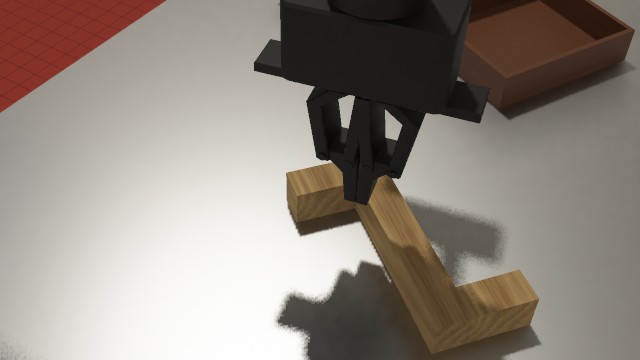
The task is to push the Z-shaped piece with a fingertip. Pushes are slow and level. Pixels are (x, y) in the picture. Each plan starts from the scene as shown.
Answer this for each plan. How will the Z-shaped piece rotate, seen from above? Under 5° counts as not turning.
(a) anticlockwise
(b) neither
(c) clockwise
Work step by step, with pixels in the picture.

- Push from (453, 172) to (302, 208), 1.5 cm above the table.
Center of mass: (401, 244)
Looking along the push, its line passes 4.5 cm right of the center of mass.
Pushing on the right turns it counterclockwise.
Answer: a

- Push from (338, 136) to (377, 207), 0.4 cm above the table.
Center of mass: (401, 244)
Looking along the push, its line passes 0.1 cm left of the center of mass.
That leaves almost no lever to turn it.
Answer: b

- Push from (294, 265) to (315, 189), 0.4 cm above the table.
Center of mass: (401, 244)
Looking along the push, its line passes 6.1 cm left of the center of mass.
Pushing on the left turns it clockwise.
Answer: c

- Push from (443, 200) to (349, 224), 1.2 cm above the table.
Center of mass: (401, 244)
Looking along the push, its line passes 2.6 cm right of the center of mass.
Pushing on the right turns it counterclockwise.
Answer: a

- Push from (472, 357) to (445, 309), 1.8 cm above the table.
Center of mass: (401, 244)
Looking along the push, its line passes 0.1 cm right of the center of mass.
That leaves almost no lever to turn it.
Answer: b
